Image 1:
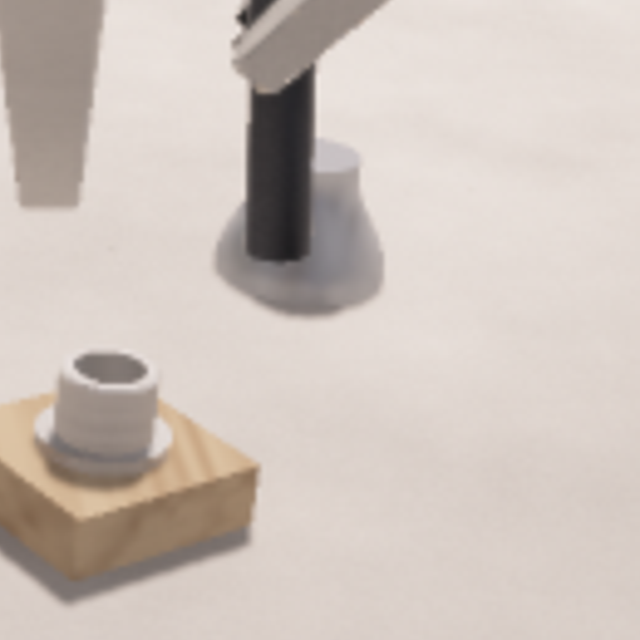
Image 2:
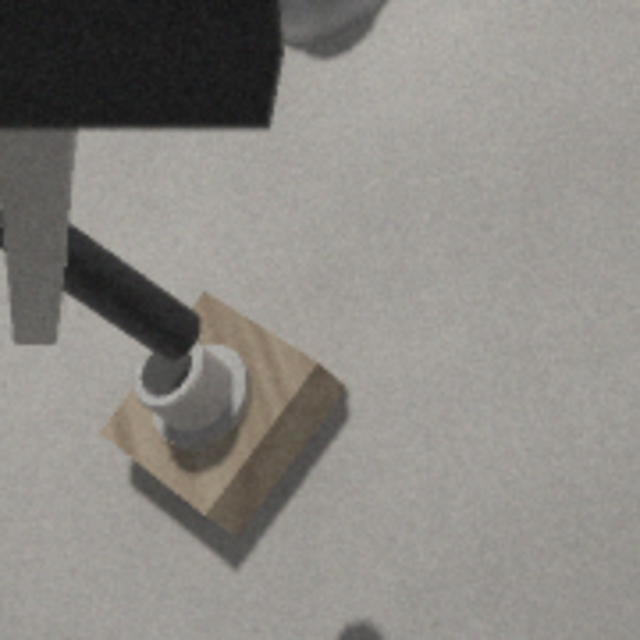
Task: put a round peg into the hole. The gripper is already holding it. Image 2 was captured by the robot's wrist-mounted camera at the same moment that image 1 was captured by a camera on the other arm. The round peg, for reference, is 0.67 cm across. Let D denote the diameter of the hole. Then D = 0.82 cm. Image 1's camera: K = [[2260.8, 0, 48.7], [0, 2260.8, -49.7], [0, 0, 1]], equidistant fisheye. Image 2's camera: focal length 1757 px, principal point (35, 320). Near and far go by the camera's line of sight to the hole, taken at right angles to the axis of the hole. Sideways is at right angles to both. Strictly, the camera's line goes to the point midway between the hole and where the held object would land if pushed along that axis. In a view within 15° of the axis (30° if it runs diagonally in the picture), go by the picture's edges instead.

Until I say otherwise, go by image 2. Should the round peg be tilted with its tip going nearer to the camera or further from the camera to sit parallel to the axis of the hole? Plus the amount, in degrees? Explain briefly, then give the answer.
If it were straight, the round peg would be seen about 45° from end-on
It's seen about 51° from end-on
Its back end leans 51 - 45 = 6° further from the camera, so its tip points nearer to the camera
=> 6 deg further
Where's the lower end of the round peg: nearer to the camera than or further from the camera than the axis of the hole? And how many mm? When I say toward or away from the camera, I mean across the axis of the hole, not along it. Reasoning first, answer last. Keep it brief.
Image 2: tip at (179, 335), hole at (166, 369)
Image 1: tip at (277, 250), hole at (110, 367)
Let g be the gap along the axis, d the offset away from image 2's camera, and s the offset downward in image 2
s ≈ -4.4 mm
In image 2 it looks 1.2 mm out along the axis: 0.71 g + 0.71 d + 0.01 s = 1.2
In image 1 it looks 15.5 mm across the axis (right is positive): -0.62 d - 0.79 s = 15.5
Solving: g = 21.1 mm, d = -19.4 mm
=> 19.4 mm nearer
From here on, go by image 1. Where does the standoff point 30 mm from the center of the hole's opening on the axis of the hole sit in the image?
(138, 111)
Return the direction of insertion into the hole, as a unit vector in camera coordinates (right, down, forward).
[-0.09, 0.96, 0.27]
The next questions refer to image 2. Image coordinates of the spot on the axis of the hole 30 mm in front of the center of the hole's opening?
(28, 264)
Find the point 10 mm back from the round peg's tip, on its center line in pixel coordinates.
(123, 296)
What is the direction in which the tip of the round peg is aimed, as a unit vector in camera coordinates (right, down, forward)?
[0.68, 0.45, 0.58]
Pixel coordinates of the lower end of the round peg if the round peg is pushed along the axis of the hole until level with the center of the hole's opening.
(274, 410)
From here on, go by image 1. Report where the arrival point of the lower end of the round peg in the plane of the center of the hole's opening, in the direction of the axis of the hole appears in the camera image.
(251, 436)
